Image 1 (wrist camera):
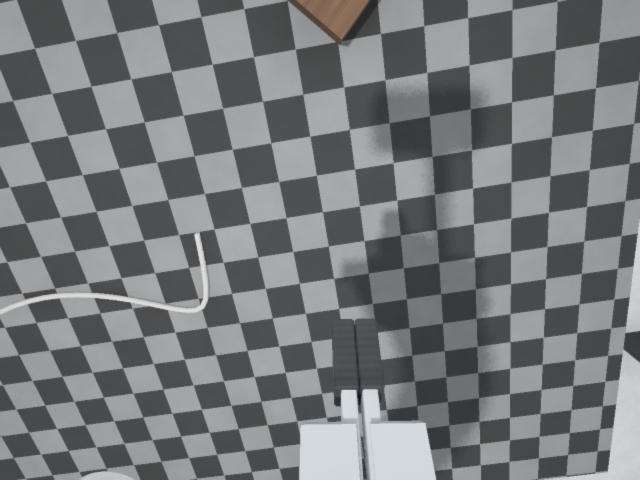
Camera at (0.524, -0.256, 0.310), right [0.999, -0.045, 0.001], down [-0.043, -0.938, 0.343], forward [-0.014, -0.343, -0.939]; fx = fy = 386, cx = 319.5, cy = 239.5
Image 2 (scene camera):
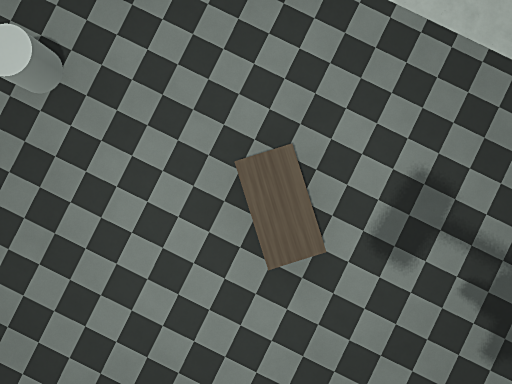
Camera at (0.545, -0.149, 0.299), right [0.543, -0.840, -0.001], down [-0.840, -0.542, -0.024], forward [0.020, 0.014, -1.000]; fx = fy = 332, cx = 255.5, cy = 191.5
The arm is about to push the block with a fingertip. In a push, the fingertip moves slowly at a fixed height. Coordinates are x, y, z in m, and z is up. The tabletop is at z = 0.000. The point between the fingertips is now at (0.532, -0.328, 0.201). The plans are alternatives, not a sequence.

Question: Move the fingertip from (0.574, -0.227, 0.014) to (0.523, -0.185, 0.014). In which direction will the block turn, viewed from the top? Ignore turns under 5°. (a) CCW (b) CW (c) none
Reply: b

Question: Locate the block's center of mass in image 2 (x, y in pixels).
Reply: (279, 206)

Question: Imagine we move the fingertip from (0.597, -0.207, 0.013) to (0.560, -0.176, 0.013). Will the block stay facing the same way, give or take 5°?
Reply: Yes

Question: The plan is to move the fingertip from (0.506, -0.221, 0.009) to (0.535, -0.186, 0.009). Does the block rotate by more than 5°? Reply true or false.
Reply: false

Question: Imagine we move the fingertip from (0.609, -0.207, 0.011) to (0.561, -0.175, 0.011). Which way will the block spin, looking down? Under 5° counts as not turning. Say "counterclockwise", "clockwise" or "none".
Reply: none

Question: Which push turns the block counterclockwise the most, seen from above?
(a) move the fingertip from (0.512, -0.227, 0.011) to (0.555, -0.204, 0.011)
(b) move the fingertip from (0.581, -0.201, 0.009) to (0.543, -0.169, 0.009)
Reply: (a)
